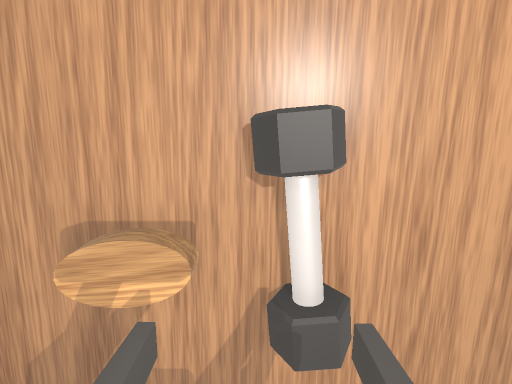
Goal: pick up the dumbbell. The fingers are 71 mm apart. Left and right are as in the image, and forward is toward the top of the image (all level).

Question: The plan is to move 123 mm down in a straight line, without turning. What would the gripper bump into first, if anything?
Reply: The dumbbell
